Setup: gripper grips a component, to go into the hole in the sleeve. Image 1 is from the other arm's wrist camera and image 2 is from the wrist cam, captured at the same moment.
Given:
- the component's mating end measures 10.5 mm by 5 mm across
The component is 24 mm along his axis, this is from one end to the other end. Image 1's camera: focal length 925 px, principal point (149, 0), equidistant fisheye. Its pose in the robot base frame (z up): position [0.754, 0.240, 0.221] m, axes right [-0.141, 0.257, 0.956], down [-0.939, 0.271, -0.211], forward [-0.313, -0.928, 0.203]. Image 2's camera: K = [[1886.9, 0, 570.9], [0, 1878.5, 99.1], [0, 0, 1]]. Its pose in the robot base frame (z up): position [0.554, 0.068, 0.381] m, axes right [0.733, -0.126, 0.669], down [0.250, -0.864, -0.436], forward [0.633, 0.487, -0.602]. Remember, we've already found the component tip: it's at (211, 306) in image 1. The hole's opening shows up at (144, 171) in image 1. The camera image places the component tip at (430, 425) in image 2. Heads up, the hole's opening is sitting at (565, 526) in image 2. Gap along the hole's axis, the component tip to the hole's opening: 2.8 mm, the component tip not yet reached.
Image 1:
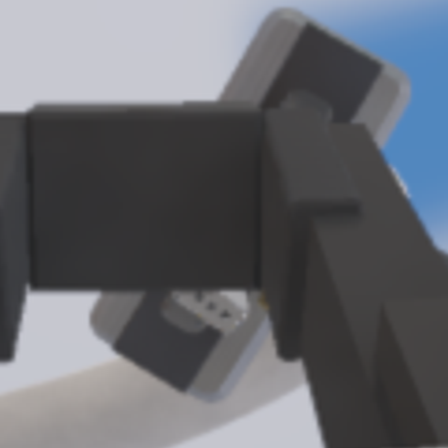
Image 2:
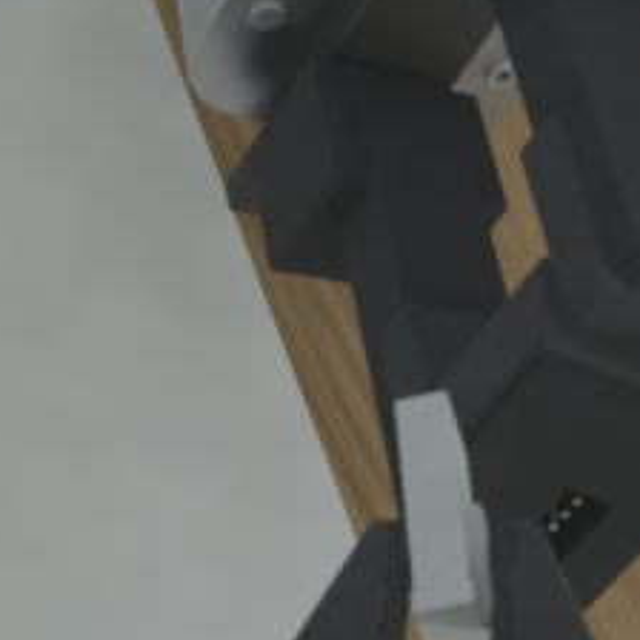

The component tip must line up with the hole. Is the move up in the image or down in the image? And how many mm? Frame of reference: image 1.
Up, 21.0 mm
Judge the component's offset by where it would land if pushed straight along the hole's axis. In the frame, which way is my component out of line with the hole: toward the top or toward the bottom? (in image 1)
bottom
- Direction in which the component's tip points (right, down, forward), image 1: [0.00, 0.14, -0.99]
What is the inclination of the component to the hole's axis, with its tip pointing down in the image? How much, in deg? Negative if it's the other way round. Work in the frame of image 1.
10
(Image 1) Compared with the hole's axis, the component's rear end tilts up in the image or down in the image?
Up
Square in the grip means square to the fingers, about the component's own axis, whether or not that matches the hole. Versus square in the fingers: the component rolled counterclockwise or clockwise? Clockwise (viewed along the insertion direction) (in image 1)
Counterclockwise
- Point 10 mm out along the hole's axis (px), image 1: (144, 161)
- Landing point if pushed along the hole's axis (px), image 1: (213, 312)
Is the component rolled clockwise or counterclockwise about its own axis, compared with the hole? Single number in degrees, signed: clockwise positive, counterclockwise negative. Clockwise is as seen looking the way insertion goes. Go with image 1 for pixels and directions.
-39
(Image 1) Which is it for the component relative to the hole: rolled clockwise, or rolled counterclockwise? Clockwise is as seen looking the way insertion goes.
Counterclockwise
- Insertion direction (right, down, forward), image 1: [0.01, -0.02, -1.00]
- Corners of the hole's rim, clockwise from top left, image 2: (568, 488), (615, 506), (561, 562), (515, 546)
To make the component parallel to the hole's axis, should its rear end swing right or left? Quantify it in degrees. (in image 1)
Left, 1°
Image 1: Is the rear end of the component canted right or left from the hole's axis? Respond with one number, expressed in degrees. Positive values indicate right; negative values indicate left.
1
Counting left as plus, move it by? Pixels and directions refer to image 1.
10.0 mm
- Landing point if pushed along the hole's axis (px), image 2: (432, 404)
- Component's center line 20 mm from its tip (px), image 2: (451, 603)
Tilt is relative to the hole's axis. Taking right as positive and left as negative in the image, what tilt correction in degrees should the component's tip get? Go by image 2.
9°
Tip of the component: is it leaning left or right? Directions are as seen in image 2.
Left.
